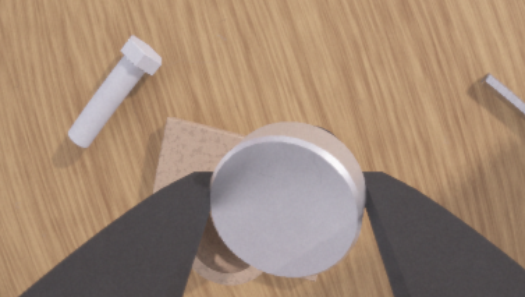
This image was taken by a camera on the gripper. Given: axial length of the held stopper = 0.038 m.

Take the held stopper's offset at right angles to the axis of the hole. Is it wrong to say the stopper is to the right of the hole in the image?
No

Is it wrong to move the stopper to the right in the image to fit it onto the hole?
Yes

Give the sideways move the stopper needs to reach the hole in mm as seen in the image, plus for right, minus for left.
-32 mm

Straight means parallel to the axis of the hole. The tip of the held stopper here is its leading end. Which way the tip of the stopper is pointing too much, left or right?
It points too much to the right.

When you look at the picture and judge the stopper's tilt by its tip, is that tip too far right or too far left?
The tip is too far right.

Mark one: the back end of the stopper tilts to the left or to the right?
left

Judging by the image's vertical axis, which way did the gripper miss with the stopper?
Up

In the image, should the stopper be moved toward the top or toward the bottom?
Bottom

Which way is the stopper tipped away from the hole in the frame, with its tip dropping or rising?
rising
